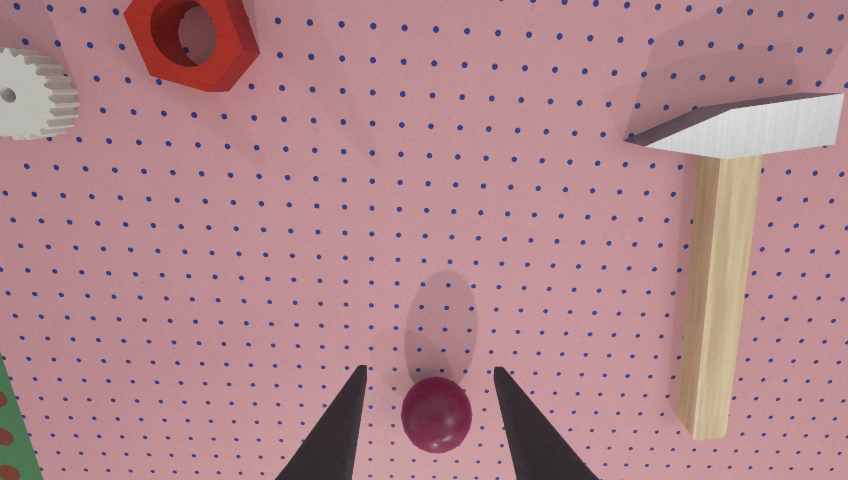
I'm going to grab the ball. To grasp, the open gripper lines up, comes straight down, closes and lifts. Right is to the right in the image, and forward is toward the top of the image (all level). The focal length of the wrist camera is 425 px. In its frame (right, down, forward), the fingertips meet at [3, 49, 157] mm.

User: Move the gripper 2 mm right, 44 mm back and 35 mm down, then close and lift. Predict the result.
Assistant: The fingers miss it, and close on air.
